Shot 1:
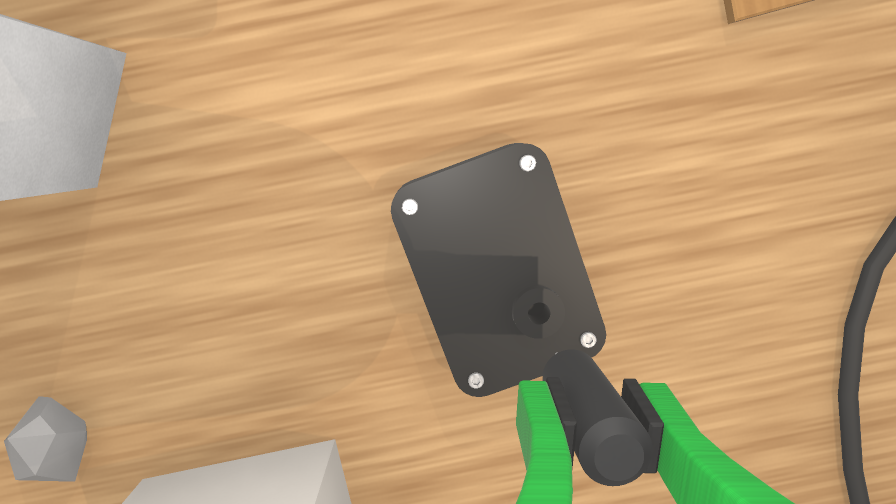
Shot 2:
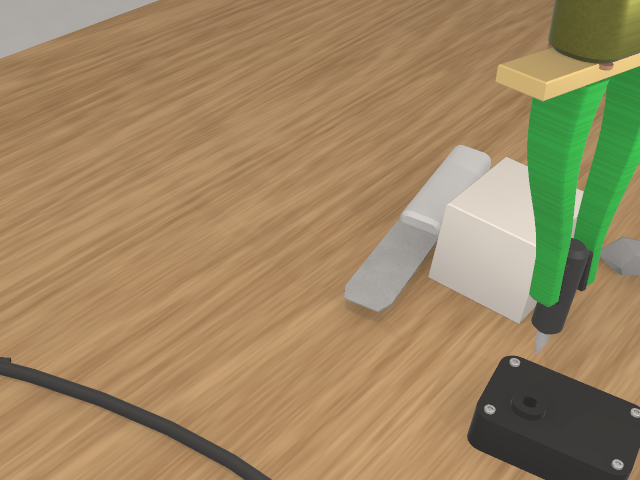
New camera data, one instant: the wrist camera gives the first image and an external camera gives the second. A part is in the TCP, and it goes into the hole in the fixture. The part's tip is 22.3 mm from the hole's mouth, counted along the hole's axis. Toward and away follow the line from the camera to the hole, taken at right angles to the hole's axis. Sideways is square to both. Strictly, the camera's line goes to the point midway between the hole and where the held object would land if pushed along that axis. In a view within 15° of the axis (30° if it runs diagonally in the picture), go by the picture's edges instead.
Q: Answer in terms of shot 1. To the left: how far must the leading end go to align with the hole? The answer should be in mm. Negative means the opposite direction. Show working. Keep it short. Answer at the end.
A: Leading end at (556, 353), hole at (539, 313)
Gap along the axis ≈ 22.3 mm
Pushed straight in, it lands at (540, 327)
Its miss has a component of 1.8 px to the right
Scale that way ≈ 3.75 px/mm
Offset = 1.8 / 3.75 = 0.5 mm
Answer: 0.5

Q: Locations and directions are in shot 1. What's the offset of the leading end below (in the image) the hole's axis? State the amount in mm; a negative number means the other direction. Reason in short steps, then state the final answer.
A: Leading end at (556, 353), hole at (539, 313)
Gap along the axis ≈ 22.3 mm
Pushed straight in, it lands at (540, 327)
Its miss has a component of 13.6 px toward the bottom of the picture
Scale that way ≈ 3.65 px/mm
Offset = 13.6 / 3.65 = 3.7 mm
Answer: 3.7

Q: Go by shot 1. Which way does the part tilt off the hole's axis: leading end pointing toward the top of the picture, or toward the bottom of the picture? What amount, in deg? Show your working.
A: Leading end at (556, 353)
50 mm back along its center line: (617, 455)
If it were straight, that would be at (617, 455)
The difference has a component of 0.0 px toward the bottom of the picture
At about 5.94 px/mm, that's 0.0 / 5.94 = 0.0 mm
Its rear end leans asin(0.0 / 50) = 0° that way
Answer: 0°
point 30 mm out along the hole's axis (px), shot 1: (561, 348)
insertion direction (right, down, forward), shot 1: [-0.03, -0.17, 0.98]
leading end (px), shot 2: (536, 353)
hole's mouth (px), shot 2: (529, 402)
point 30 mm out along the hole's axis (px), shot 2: (550, 343)
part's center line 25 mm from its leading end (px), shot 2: (554, 302)
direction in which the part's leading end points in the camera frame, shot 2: [-0.15, 0.81, 0.57]
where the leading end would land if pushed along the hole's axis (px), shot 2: (521, 397)

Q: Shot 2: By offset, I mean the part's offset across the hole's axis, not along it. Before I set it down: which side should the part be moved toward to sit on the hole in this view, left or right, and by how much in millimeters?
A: Right, 3.6 millimeters
